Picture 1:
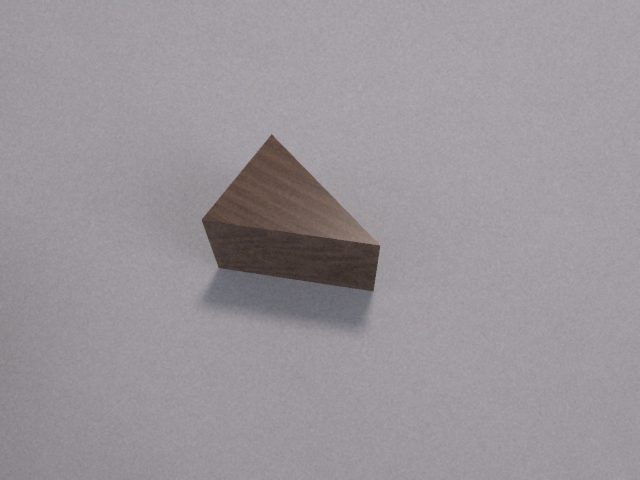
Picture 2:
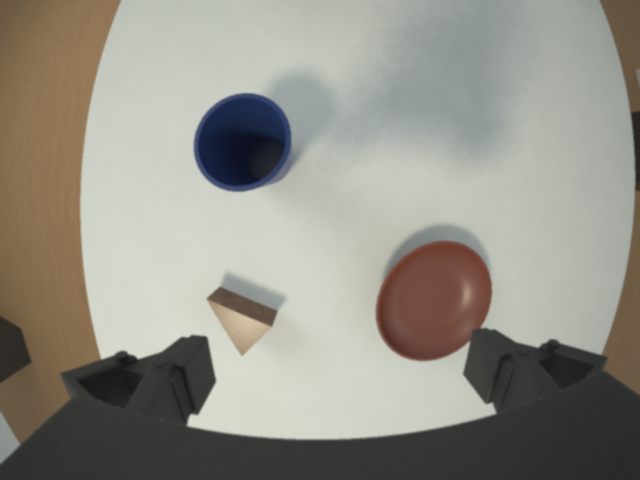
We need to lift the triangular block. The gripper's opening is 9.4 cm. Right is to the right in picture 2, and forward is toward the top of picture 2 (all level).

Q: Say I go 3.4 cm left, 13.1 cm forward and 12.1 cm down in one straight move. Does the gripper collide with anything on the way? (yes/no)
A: yes
